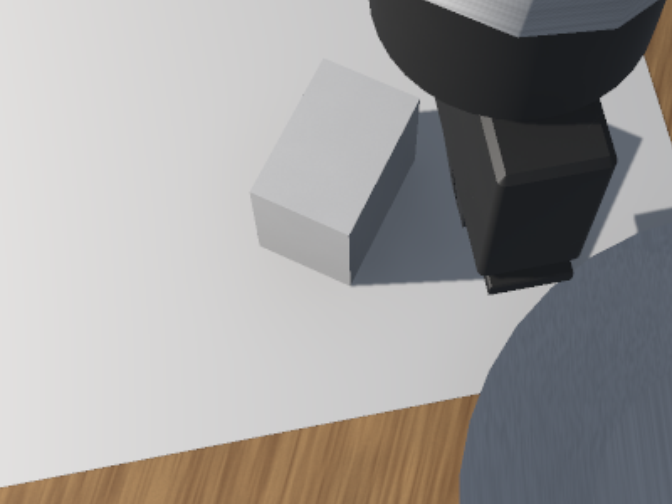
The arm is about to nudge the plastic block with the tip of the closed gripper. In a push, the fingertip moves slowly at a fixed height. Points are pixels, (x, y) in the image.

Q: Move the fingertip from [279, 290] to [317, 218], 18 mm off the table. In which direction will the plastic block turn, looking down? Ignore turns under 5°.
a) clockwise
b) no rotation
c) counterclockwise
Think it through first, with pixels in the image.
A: In the image, it goes mostly up.
The center of mass is at [337, 174]. Projected to the push's height, it's at [337, 180].
The push's line passes through the center of mass.
Pushing up, through the center of mass, slides it with almost no turn.
Answer: b
